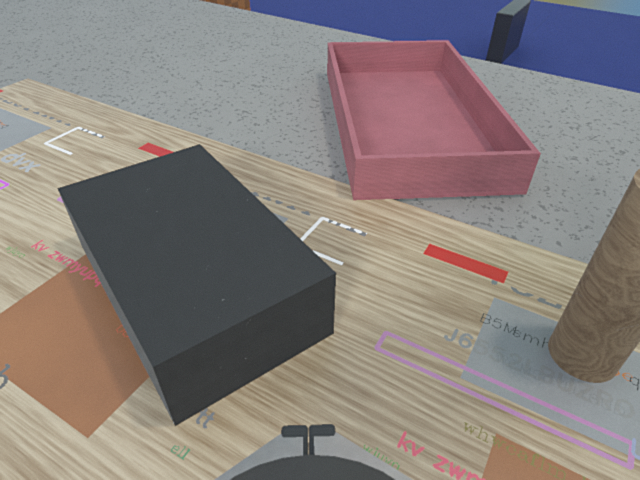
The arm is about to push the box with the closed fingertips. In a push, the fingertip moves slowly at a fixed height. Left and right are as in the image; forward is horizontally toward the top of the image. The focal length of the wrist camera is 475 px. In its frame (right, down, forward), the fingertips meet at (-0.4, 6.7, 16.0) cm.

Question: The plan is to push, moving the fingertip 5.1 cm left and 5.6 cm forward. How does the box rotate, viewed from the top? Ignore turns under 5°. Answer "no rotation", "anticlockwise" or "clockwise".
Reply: clockwise

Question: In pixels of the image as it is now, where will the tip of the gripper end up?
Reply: (190, 309)

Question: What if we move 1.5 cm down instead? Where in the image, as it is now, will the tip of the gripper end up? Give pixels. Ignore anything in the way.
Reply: (308, 457)

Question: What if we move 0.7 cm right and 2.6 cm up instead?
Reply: (331, 396)
